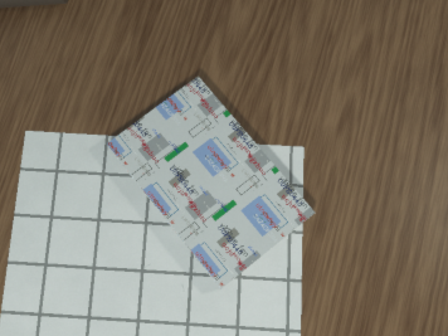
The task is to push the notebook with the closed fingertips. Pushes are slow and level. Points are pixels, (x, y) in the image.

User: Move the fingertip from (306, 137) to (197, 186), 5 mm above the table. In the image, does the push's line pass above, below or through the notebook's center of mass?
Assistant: Through it

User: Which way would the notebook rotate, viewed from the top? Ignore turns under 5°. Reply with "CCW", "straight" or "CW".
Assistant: straight
